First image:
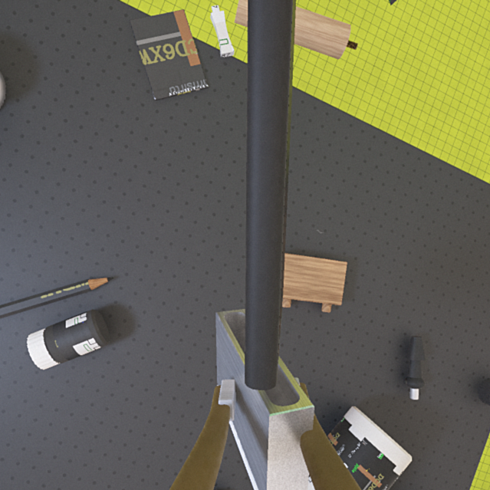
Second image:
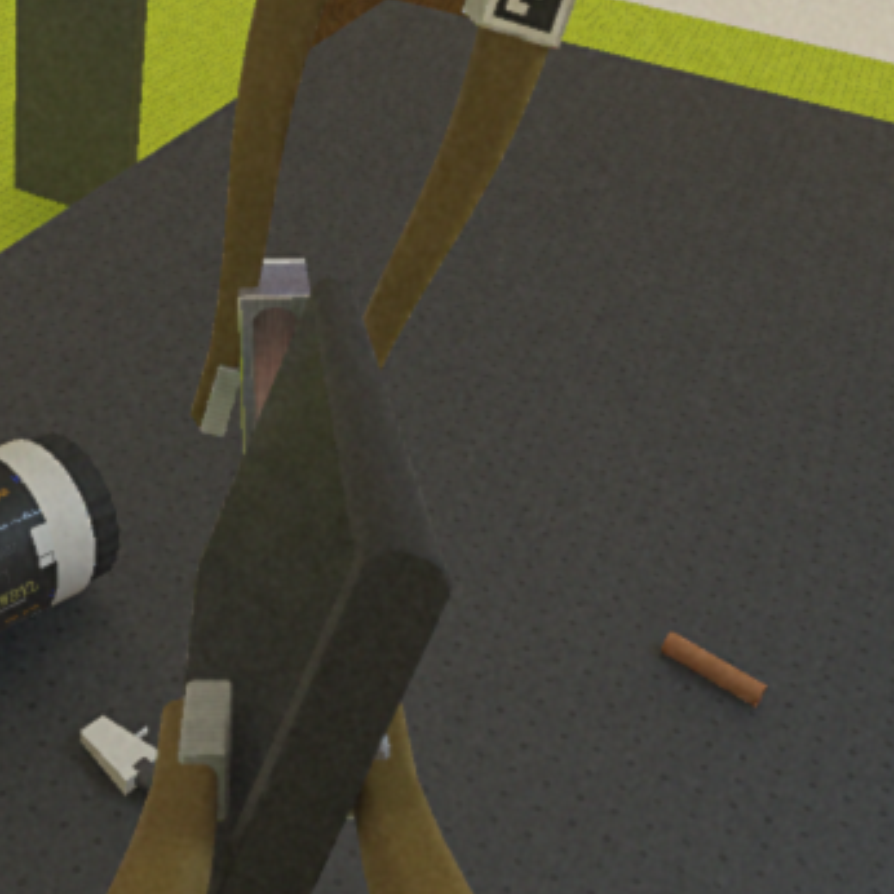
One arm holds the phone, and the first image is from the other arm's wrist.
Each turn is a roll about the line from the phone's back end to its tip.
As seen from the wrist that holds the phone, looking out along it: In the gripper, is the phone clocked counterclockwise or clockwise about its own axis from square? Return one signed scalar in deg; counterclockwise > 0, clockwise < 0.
-23
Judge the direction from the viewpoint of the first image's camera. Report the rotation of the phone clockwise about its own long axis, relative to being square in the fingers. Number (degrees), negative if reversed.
+23
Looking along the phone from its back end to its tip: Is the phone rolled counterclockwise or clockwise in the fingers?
Clockwise
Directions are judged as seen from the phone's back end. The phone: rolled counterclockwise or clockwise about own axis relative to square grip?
Clockwise
